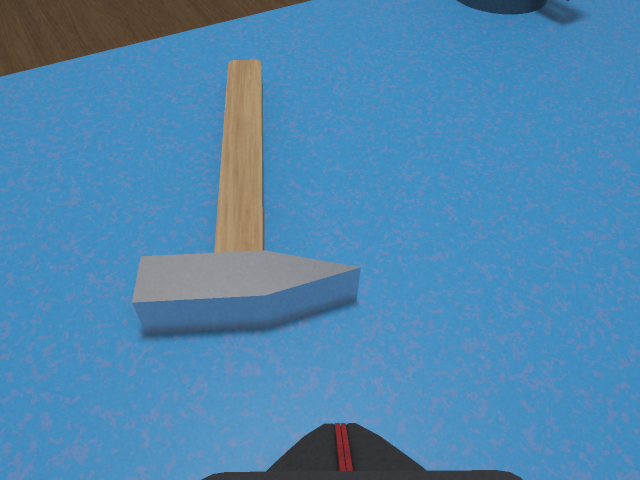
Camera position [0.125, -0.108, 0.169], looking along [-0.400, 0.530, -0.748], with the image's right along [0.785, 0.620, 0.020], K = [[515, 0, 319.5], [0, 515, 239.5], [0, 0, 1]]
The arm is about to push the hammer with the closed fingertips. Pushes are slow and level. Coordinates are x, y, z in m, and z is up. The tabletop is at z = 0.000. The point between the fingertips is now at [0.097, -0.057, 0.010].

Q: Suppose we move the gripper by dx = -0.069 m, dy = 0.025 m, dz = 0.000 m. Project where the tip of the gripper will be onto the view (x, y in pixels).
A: [234, 278]

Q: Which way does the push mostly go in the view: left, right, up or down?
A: up

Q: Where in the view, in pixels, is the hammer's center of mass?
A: [233, 272]

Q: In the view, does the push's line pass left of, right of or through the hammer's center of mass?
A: Through it

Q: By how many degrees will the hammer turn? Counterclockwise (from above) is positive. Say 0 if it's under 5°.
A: 0
